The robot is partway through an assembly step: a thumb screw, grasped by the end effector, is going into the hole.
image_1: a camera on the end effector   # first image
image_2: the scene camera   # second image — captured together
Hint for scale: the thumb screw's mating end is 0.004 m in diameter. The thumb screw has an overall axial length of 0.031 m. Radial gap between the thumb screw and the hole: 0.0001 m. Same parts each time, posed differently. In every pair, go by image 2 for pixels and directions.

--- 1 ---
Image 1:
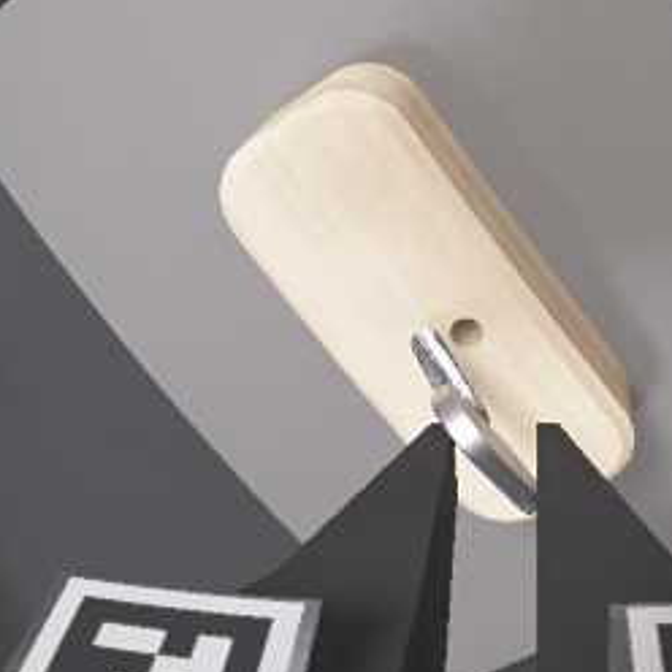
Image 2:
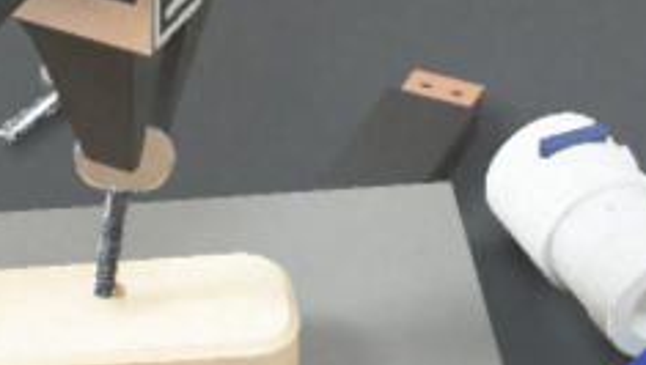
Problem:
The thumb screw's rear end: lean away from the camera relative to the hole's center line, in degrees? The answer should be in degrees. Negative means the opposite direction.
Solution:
19.0
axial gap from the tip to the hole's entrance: 0.0023 m

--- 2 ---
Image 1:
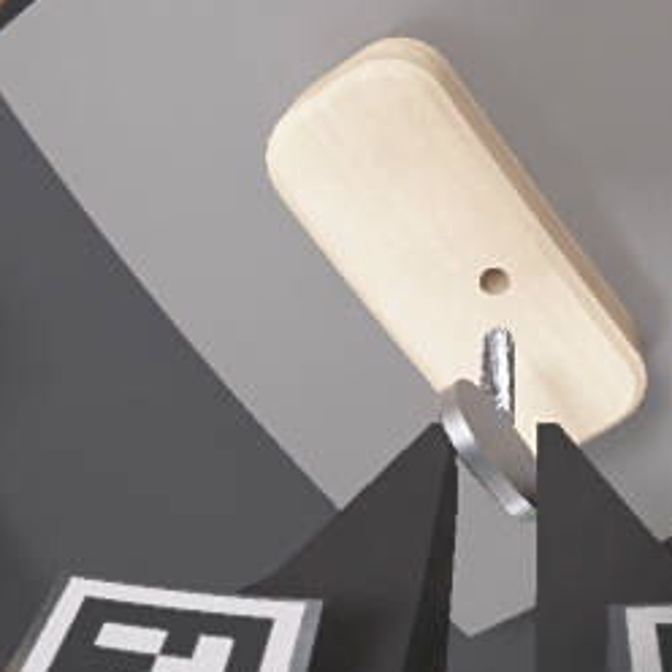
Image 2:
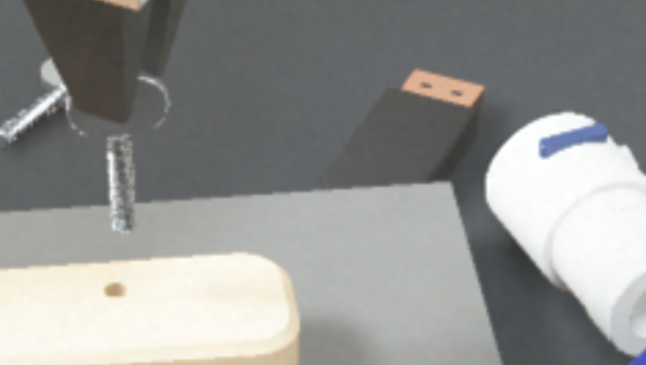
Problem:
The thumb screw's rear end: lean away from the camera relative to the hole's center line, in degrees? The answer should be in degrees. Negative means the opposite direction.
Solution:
0.9
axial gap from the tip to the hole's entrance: 0.0139 m
